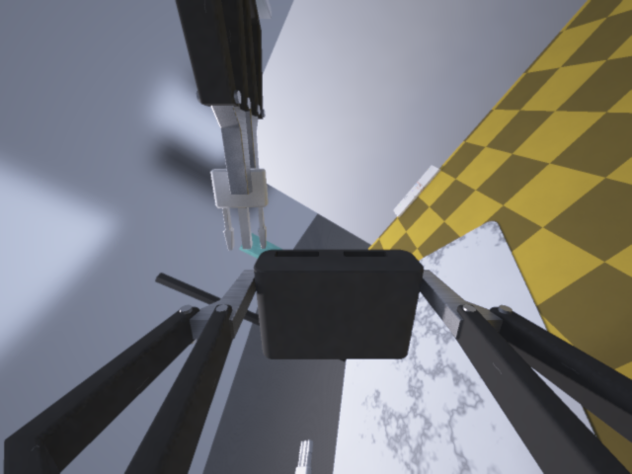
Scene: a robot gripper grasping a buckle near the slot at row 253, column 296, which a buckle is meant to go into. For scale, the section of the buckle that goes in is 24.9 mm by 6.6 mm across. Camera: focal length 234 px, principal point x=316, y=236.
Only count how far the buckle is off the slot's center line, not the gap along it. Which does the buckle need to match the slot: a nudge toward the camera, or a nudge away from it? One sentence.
It needs a nudge toward the camera.
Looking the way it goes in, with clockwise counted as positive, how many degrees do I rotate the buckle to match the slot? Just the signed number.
+6
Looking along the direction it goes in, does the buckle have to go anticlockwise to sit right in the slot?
No
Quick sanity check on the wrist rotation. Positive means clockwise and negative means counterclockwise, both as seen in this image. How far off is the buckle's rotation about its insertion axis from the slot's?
-6°
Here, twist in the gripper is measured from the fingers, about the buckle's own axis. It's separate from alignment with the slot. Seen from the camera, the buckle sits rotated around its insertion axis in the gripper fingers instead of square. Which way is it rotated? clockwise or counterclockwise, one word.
counterclockwise
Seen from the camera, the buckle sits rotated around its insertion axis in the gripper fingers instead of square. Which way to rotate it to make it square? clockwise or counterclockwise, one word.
clockwise
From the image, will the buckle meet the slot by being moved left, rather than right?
No
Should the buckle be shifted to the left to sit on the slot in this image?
No
